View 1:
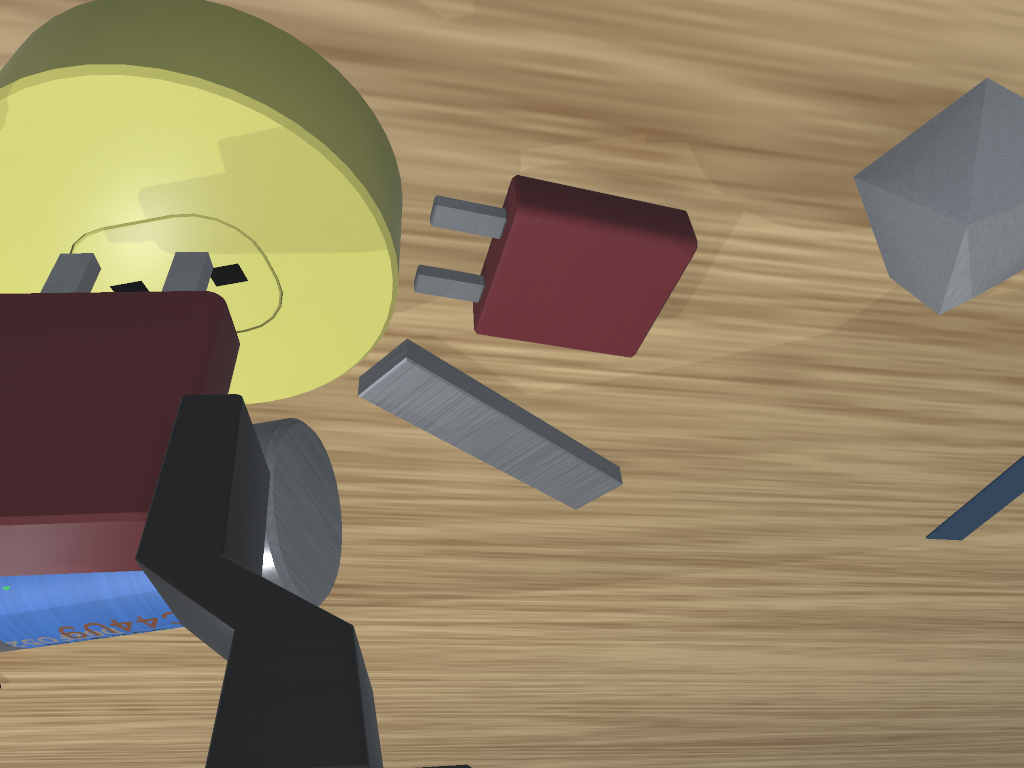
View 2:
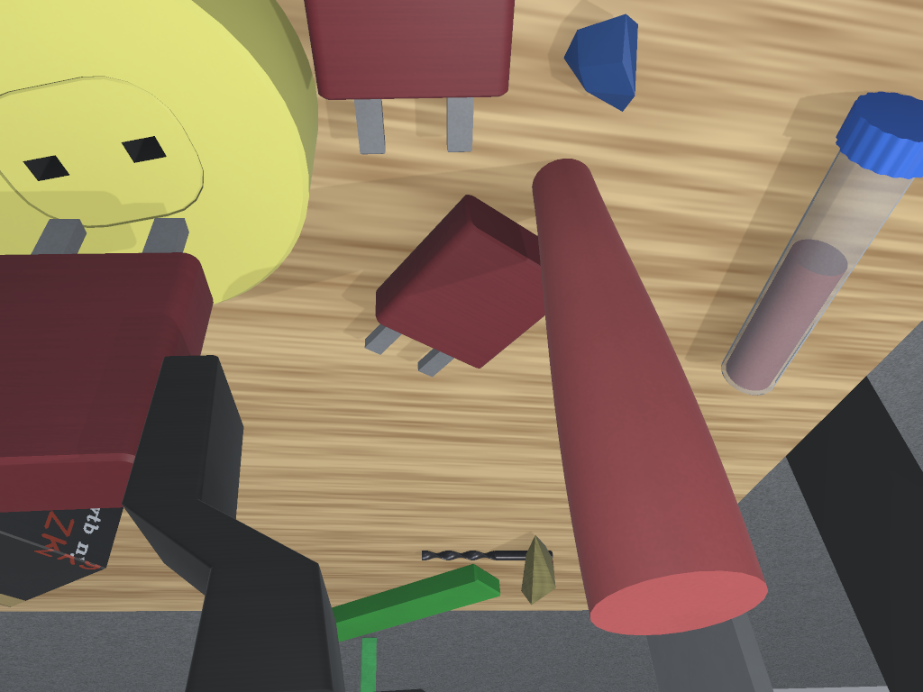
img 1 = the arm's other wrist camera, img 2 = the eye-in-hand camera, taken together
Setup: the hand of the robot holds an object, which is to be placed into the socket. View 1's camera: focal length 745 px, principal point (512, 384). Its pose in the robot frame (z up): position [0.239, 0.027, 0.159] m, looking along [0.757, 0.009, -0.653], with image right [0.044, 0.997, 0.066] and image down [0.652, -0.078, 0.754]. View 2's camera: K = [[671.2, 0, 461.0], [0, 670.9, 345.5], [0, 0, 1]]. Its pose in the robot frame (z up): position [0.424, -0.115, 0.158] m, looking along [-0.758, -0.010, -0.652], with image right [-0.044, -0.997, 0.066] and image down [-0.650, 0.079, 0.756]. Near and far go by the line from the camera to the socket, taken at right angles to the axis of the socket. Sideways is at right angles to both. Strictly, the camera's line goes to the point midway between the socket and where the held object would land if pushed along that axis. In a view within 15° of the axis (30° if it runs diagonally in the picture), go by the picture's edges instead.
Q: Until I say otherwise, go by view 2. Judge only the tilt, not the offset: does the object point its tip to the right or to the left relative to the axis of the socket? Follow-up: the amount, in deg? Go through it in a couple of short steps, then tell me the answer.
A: Tip at (121, 224)
50 mm back along its center line: (43, 410)
If it were straight, that would be at (43, 410)
The difference has a component of 0.0 px to the left
At about 6.68 px/mm, that's 0.0 / 6.68 = 0.0 mm
Its tail end leans asin(0.0 / 50) = 0° that way
Answer: 0°
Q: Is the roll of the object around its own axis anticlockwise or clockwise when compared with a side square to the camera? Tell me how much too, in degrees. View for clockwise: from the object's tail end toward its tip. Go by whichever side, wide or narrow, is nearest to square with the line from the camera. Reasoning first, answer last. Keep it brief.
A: Across its tip, its midline runs from (54, 225) to (187, 223)
Square to the camera, that would run from (50, 195) to (186, 250)
So it's rolled about 33° anticlockwise
Answer: 33° anticlockwise
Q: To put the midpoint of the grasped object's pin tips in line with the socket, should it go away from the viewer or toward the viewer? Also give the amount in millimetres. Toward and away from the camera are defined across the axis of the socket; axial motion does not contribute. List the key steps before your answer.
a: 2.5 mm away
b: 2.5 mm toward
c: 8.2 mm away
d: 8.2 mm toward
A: View 2: tip at (121, 224), socket at (95, 159)
View 1: tip at (138, 258), socket at (179, 283)
Let g be the gap along the axis, d the offset away from view 2's camera, and s the offset to the right in view 2
s ≈ 9.5 mm
In view 2 it looks 10.2 mm out along the axis: 0.64 g + 0.77 d - 0.03 s = 10.2
In view 1 it looks -2.1 mm out along the axis: 0.7 g - 0.71 d - 0.09 s = -2.1
Solving: g = 6.5 mm, d = 8.2 mm
Answer: d
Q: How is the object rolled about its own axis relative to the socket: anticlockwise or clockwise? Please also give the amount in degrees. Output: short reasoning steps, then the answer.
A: Across its tip, its midline runs from (54, 225) to (187, 223)
Matched to the socket, that would run from (60, 235) to (182, 213)
So it's rolled about 12° clockwise
Answer: 12° clockwise
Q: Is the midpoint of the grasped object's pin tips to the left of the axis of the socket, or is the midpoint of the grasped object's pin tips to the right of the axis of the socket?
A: right
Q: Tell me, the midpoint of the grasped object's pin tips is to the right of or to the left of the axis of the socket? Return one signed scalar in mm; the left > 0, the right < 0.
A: -9.5
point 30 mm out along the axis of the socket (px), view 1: (144, 387)
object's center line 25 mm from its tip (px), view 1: (102, 349)
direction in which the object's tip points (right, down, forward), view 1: [-0.07, -0.75, 0.65]
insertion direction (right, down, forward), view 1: [-0.07, -0.75, 0.65]
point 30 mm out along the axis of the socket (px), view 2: (47, 253)
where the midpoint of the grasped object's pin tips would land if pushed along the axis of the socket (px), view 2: (128, 206)
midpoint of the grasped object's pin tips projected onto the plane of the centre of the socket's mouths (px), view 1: (147, 238)
